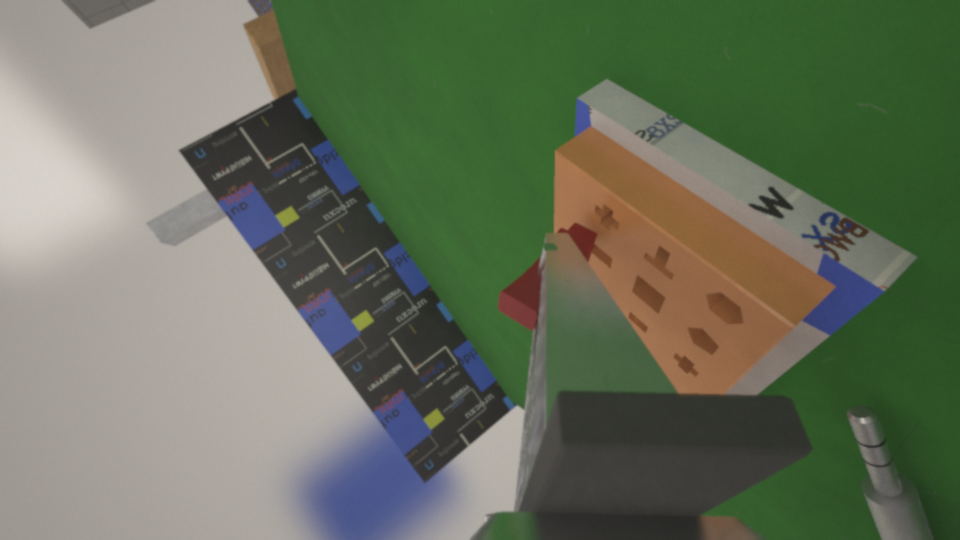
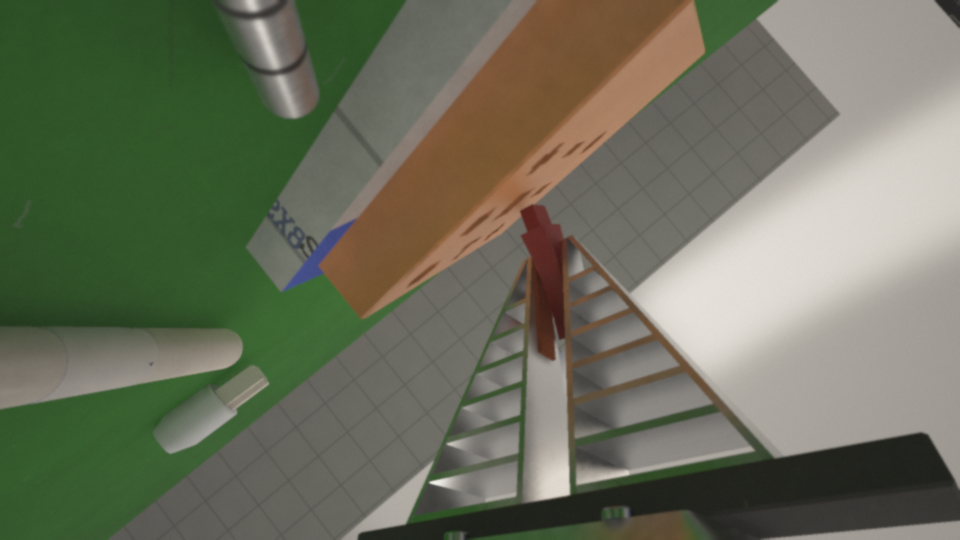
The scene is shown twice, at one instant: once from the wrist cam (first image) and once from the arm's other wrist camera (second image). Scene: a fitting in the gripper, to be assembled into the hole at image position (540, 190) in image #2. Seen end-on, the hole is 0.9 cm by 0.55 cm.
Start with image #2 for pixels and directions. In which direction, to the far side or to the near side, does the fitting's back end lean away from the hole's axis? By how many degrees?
10° to the near side
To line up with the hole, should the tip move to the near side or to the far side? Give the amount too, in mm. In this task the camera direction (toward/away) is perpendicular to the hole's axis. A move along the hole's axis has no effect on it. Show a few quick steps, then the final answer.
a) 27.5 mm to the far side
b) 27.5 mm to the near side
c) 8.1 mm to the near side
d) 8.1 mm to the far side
Image #2: tip at [532, 207], hole at [540, 190]
Image #1: tip at [584, 232], hole at [600, 254]
Let g be the gap along the axis, d the offset away from image #2's camera, and s the offset to the right in image #2
s ≈ -4.7 mm
In image #2 it looks 2.3 mm out along the axis: 1.0 g + 0.09 d = 2.3
In image #1 it looks -8.1 mm across the axis (down is positive): -1.0 d + 0.01 s = -8.1
Solving: g = 1.6 mm, d = 8.1 mm
=> c
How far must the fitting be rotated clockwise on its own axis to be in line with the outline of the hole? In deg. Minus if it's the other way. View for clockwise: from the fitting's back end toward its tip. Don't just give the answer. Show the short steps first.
Across its tip, its midline runs from [525, 211] to [538, 204]
Matched to the hole, that would run from [526, 211] to [538, 204]
So it's rolled about 1° clockwise
=> -1
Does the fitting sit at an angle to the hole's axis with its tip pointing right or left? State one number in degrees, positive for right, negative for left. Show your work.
Tip at [532, 207]
20 mm back along its center line: [556, 272]
If it were straight, that would be at [576, 261]
The difference has a component of 22.1 px left
At about 3.56 px/mm, that's 22.1 / 3.56 = 6.2 mm
Its back end leans asin(6.2 / 20) = 18° that way, so its tip points right
=> 18
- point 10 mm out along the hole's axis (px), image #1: [577, 273]
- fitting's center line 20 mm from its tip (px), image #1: [551, 271]
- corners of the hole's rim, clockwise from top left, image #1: [590, 241], [612, 258], [610, 268], [589, 251]
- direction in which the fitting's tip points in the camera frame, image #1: [0.59, -0.57, 0.57]
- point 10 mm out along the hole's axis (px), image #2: [563, 219]
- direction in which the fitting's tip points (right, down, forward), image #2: [-0.33, -0.93, 0.16]
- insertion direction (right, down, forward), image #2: [-0.63, -0.77, 0.05]
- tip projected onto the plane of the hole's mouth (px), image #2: [528, 203]
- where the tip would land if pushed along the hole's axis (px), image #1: [588, 229]
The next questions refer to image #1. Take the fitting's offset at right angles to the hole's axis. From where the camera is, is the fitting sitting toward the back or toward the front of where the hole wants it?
front
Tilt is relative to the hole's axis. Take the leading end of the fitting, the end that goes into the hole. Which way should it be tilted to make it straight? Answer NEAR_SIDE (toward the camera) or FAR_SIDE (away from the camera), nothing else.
NEAR_SIDE
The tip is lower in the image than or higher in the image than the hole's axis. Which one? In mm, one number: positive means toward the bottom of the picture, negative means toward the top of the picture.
-8.3
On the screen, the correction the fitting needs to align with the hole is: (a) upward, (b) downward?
(b) downward
